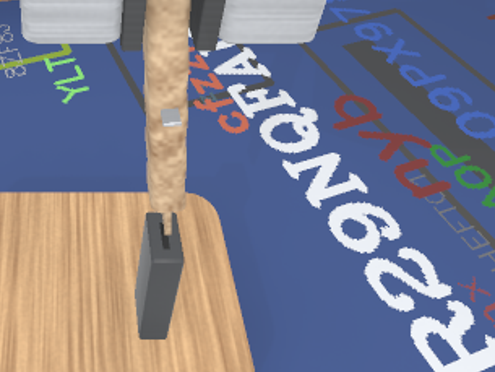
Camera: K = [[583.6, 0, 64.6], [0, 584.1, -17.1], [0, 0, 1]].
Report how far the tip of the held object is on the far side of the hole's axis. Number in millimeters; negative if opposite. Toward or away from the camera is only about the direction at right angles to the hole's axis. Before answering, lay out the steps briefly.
Leading end at [165, 222], hole at [164, 235]
Gap along the axis ≈ 8.9 mm
Pushed straight in, it lands at [160, 251]
Its miss has a component of 16.7 px nearer to the camera
Scale that way ≈ 5.32 px/mm
Offset = 16.7 / 5.32 = 3.1 mm
Final answer: -3.1
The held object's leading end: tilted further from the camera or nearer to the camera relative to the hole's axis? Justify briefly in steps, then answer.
If it were straight, the held object would be seen about 33° from end-on
It's seen about 35° from end-on
Its top leans 35 - 33 = 2° further from the camera, so its leading end points nearer to the camera
Final answer: Nearer
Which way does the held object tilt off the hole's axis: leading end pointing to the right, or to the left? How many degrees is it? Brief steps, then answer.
Leading end at [165, 222]
30 mm back along its center line: [165, 84]
If it were straight, that would be at [189, 93]
The difference has a component of 25.2 px to the left
At about 7.67 px/mm, that's 25.2 / 7.67 = 3.3 mm
Its top leans asin(3.3 / 30) = 6° that way, so its leading end points to the right
Final answer: Right, 6 deg
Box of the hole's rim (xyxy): [159, 222, 170, 249]
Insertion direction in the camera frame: [0.00, 0.81, 0.59]
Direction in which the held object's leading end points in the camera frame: [0.10, 0.84, 0.54]
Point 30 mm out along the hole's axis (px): [185, 121]
